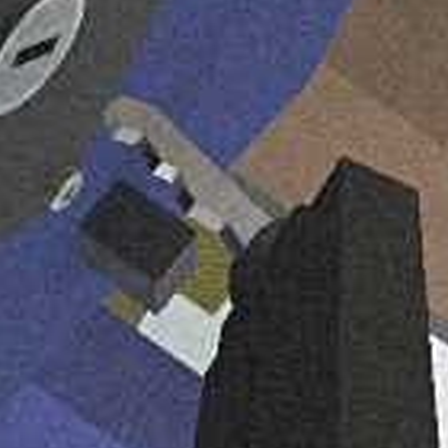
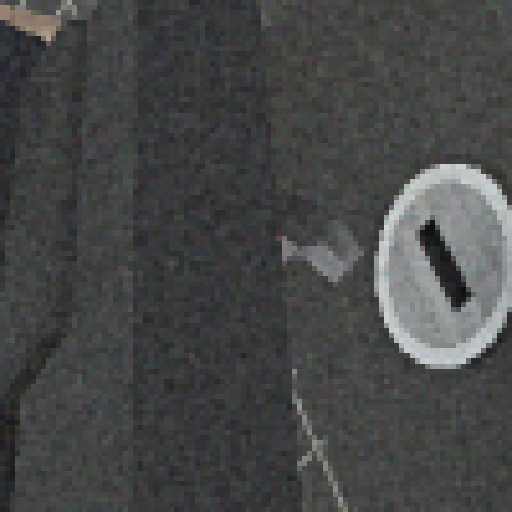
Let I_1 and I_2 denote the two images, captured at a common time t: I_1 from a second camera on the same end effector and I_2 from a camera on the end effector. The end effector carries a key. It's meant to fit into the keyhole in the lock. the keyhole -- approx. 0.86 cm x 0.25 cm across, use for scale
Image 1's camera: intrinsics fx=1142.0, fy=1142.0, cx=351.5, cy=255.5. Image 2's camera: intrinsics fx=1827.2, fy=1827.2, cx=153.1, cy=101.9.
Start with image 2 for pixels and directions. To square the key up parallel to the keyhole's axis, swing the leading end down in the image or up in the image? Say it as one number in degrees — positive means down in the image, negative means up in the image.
-6.8
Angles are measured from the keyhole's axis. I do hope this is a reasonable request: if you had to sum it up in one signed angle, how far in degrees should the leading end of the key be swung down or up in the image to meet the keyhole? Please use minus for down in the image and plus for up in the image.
+6.8°
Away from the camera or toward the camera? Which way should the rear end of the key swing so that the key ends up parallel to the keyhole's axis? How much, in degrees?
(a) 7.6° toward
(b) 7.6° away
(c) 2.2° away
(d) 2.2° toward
b
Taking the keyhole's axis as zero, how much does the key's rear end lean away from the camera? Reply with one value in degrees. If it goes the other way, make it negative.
-7.6
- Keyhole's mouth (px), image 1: x=35, y=51
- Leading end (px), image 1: x=113, y=104
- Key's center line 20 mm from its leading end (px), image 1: x=242, y=229
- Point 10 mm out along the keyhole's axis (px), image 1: x=108, y=102
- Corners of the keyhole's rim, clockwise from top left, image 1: x=18, y=50, x=60, y=33, x=52, y=51, x=10, y=69
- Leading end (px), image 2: x=349, y=251
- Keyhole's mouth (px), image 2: x=444, y=264
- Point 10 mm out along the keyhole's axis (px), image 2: x=354, y=253
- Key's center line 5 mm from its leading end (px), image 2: x=308, y=239
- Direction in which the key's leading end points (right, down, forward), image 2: [0.72, 0.25, 0.65]
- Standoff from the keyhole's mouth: 10.5 mm
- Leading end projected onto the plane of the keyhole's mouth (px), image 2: x=443, y=263
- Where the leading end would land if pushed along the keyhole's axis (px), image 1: x=36, y=50
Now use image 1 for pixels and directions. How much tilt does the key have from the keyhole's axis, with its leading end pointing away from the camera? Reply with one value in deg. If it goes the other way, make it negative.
-4.7
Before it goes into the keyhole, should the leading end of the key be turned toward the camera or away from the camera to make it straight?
away
